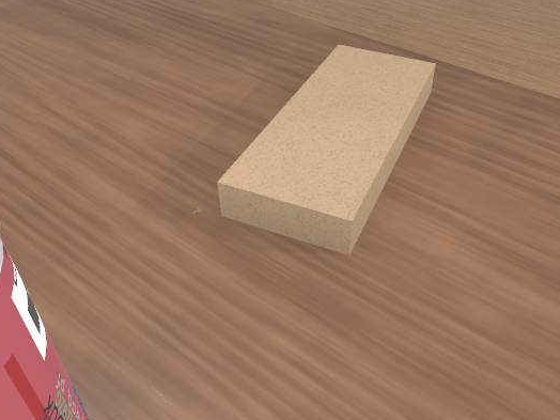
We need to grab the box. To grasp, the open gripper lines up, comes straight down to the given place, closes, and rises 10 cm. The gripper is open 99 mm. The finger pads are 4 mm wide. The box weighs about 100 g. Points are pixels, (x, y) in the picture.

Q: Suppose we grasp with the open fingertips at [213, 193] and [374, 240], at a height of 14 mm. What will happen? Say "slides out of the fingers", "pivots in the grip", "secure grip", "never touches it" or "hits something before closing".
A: secure grip
